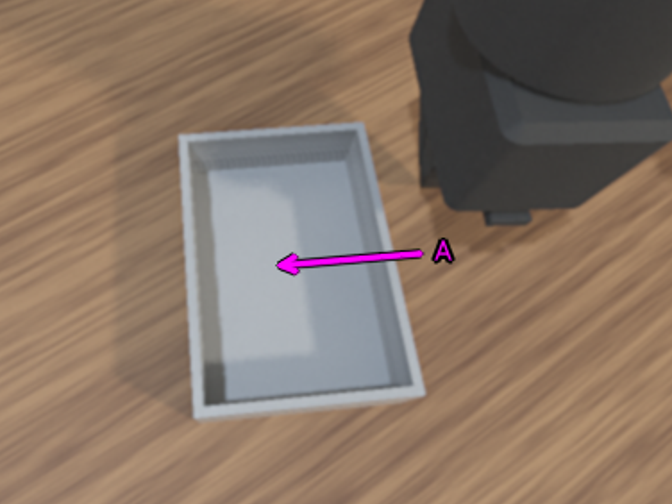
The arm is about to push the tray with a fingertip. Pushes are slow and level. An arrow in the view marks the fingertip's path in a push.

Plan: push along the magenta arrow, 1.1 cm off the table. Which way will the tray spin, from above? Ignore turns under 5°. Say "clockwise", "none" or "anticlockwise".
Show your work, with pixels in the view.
The push goes from (419, 253) to (280, 265).
In the view, it goes mostly left.
The center of mass is at (284, 268).
The push's line passes through the center of mass.
Pushing left, through the center of mass, slides it with almost no turn.
Answer: none
